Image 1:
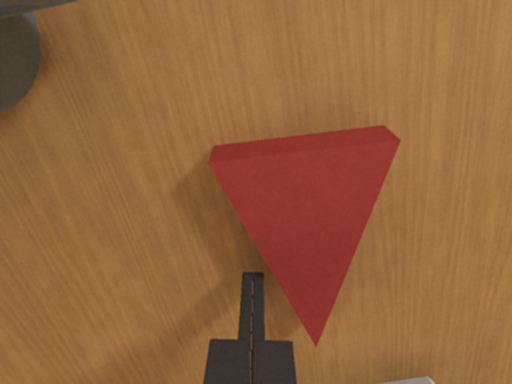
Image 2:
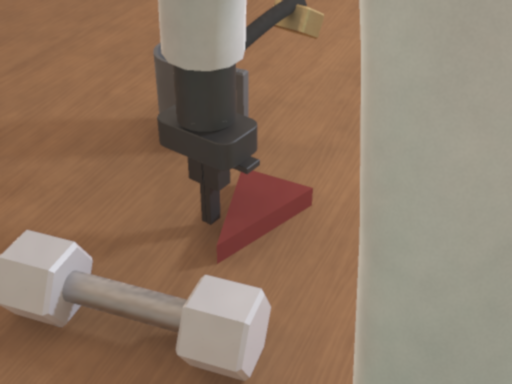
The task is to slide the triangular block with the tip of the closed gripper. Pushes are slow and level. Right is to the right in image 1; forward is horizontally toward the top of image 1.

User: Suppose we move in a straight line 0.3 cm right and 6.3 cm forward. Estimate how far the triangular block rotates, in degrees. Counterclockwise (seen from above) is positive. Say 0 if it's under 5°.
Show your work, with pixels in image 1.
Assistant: The push goes from [252, 280] to [259, 171].
In image 1, it goes mostly up.
The center of mass is at [305, 220].
The push's line passes left of the center of mass.
Pushing up, left of the center of mass, turns it clockwise.
Answer: -18

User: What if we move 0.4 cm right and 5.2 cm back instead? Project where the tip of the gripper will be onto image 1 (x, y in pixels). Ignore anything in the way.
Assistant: [260, 348]
